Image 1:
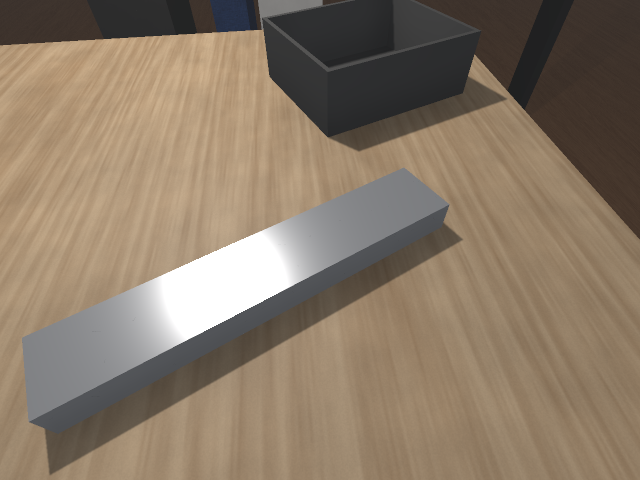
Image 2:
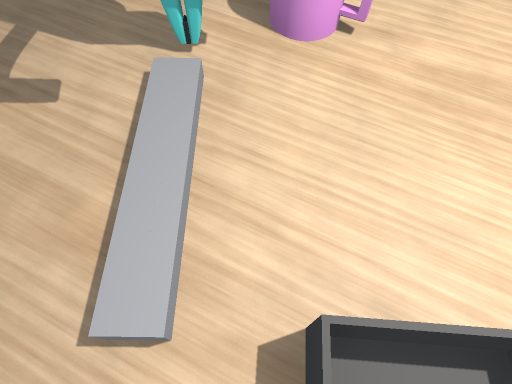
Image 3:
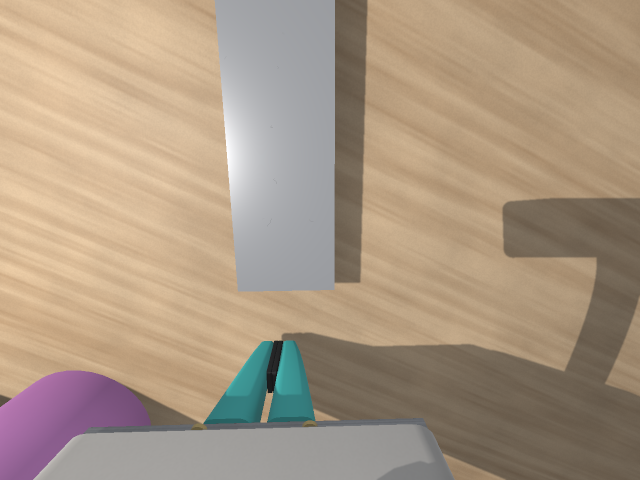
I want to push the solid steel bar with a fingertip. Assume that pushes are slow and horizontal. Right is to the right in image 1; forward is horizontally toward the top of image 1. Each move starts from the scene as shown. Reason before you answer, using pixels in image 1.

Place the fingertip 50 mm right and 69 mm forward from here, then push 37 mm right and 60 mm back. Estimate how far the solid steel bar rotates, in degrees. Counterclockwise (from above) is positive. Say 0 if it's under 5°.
Center of mass: [266, 273]
Path: [115, 283] to [147, 392]
Looking along the push, its line passes 76 mm right of the center of mass.
Pushing on the right turns it counterclockwise.
Answer: 26

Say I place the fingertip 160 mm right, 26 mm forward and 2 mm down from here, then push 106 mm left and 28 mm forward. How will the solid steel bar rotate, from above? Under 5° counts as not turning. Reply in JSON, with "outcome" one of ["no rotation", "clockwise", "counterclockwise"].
Center of mass: [266, 273]
Path: [305, 358] to [111, 310]
Looking along the push, its line passes 43 mm left of the center of mass.
Pushing on the left turns it clockwise.
Answer: {"outcome": "clockwise"}

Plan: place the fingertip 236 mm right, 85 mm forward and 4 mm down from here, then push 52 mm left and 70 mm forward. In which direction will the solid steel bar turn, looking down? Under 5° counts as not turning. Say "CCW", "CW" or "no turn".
Center of mass: [266, 273]
Path: [436, 261] to [344, 184]
Looking along the push, its line passes 86 mm right of the center of mass.
Pushing on the right turns it counterclockwise.
Answer: CCW

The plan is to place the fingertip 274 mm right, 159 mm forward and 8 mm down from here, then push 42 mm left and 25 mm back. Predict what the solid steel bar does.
Center of mass: [266, 273]
Path: [466, 183] to [415, 207]
Looking along the push, its line passes 1 mm right of the center of mass.
That leaves almost no lever to turn it.
Answer: It slides along with almost no turn.
